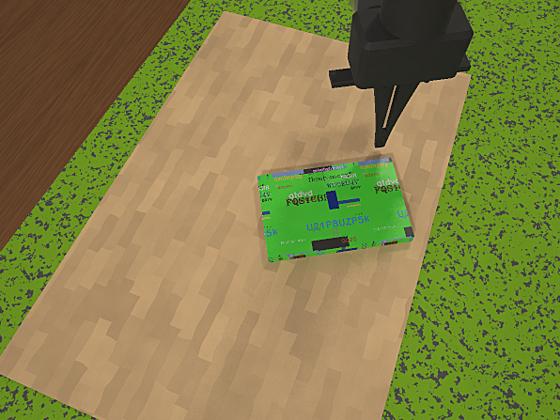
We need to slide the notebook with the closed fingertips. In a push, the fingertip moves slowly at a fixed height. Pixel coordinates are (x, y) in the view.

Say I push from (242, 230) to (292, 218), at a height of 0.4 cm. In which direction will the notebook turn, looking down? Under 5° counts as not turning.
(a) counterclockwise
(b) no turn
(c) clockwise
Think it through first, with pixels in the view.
In the view, it goes mostly right.
The center of mass is at (332, 207).
The push's line passes through the center of mass.
Pushing right, through the center of mass, slides it with almost no turn.
Answer: b
